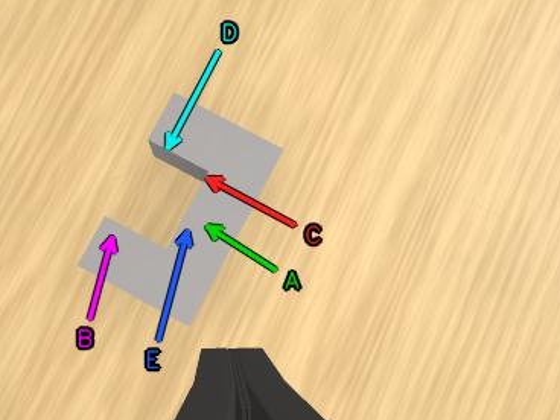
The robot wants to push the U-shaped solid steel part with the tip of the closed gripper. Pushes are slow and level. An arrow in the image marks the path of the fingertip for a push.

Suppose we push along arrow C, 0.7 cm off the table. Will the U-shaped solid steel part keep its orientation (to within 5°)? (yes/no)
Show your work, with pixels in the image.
The push goes from [294, 225] to [208, 179].
In the image, it goes mostly left.
The center of mass is at [189, 215].
The push's line passes above the center of mass.
Pushing left, above the center of mass, turns it counterclockwise.
Answer: no
